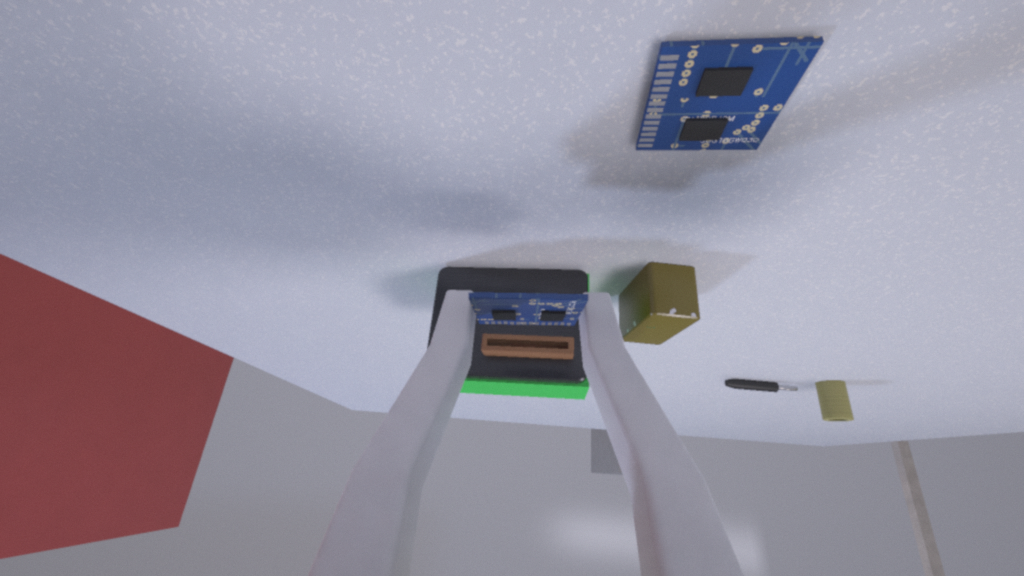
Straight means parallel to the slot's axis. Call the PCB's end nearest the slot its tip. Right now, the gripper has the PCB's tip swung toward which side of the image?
Left
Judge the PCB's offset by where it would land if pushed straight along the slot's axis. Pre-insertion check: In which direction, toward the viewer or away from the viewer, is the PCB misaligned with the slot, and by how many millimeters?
Toward the viewer, 2.0 mm
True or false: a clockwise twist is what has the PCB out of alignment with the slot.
False
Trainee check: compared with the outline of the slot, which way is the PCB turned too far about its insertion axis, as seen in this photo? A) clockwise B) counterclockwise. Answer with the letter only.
B
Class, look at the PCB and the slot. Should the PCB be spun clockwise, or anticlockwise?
clockwise
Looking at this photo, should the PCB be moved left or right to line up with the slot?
It should be moved left.
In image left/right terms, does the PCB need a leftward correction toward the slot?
Yes
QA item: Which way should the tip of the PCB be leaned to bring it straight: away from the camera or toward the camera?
The tip should be leaned 7.1° toward the camera.
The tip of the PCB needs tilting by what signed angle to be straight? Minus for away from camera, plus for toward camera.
+7.1°
